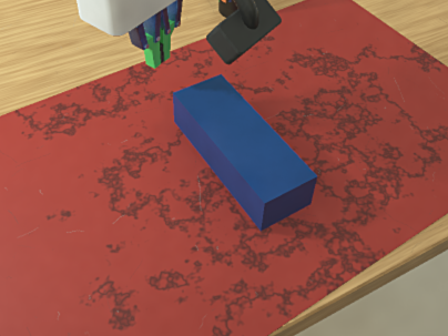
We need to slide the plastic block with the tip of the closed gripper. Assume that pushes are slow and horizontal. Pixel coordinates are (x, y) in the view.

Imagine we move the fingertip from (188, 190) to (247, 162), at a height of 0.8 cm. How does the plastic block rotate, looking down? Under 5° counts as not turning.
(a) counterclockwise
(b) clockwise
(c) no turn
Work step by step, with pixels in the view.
In the view, it goes mostly right.
The center of mass is at (239, 146). Projected to the push's height, it's at (238, 155).
The push's line passes below the center of mass.
Pushing right, below the center of mass, turns it counterclockwise.
Answer: a
